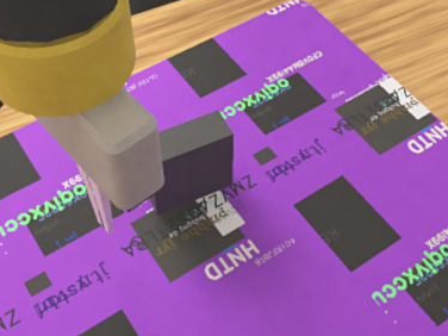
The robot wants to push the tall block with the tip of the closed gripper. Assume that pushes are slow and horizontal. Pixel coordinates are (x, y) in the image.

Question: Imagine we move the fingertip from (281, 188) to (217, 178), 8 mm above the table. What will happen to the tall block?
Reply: It slides, and turns counterclockwise by about 10° (seen from above).
